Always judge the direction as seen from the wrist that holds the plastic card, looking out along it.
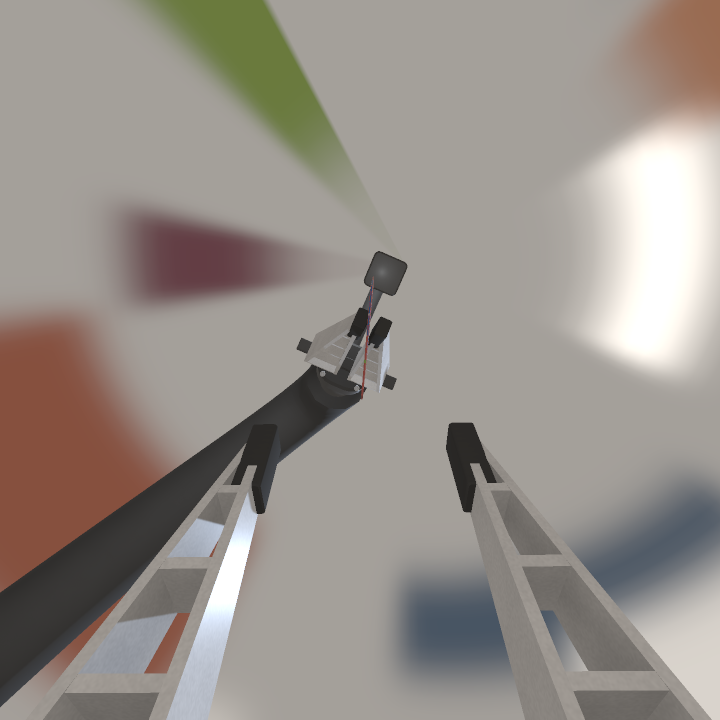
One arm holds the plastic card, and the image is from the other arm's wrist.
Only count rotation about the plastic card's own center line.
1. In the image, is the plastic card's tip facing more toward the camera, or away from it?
Toward
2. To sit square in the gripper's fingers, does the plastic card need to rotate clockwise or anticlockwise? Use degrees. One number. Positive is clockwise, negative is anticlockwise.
-19
